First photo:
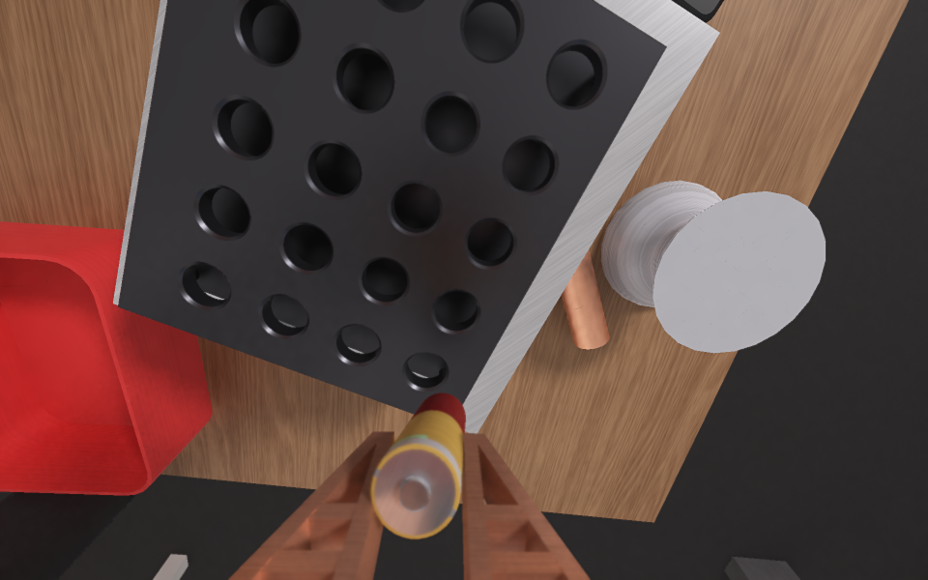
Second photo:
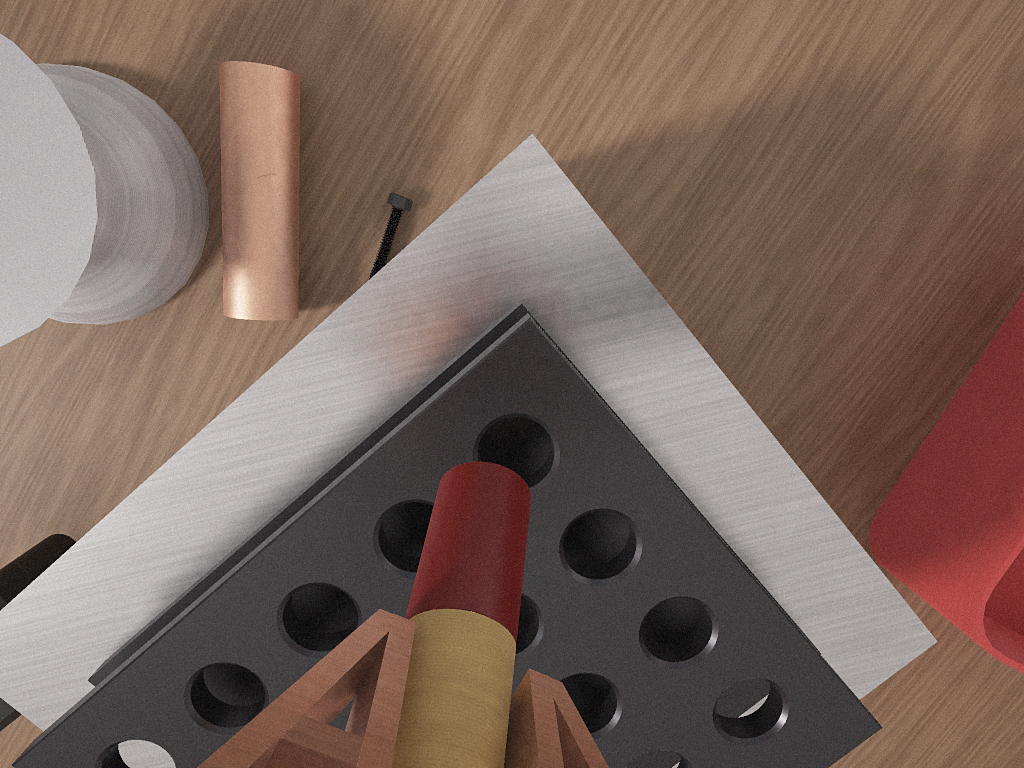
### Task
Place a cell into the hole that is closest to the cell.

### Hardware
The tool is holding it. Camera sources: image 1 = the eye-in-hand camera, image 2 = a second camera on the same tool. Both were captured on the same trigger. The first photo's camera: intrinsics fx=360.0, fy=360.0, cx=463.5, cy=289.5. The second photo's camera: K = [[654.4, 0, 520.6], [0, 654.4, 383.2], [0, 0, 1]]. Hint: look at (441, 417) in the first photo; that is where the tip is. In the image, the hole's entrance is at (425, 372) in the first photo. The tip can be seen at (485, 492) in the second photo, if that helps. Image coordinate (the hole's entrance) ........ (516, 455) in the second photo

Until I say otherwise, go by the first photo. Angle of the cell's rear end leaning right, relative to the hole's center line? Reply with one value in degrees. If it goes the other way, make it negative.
-5
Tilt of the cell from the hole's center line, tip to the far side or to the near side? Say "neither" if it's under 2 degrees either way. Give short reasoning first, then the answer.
If it were straight, the cell would be seen about 40° from end-on
It's seen about 14° from end-on
Its rear end leans 40 - 14 = 26° to the near side, so its tip points to the far side
=> Far side
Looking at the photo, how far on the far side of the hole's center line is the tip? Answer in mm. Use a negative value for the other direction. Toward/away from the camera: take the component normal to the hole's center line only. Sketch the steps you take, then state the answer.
The first photo: tip at (441, 417), hole at (425, 372)
The second photo: tip at (485, 492), hole at (516, 455)
Let g be the gap along the axis, d the offset away from the first photo's camera, and s the offset to the right in the first photo
s ≈ 6.5 mm
In the first photo it looks 12.4 mm out along the axis: 0.55 g + 0.83 d - 0.04 s = 12.4
In the second photo it looks 4.8 mm out along the axis: 0.32 g - 0.73 d - 0.6 s = 4.8
Solving: g = 24.7 mm, d = -1.1 mm
=> -1.1
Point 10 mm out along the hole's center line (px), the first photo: (423, 389)
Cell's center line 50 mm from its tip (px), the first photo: (415, 491)
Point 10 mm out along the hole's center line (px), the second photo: (519, 473)
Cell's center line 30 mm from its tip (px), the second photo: (451, 683)
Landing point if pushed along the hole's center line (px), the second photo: (484, 444)
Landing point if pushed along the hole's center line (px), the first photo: (444, 370)
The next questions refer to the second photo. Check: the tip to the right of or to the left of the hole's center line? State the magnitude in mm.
Left, 5.9 mm
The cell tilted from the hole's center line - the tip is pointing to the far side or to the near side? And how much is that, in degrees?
Near side, 25 degrees
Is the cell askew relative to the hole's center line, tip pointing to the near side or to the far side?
Near side
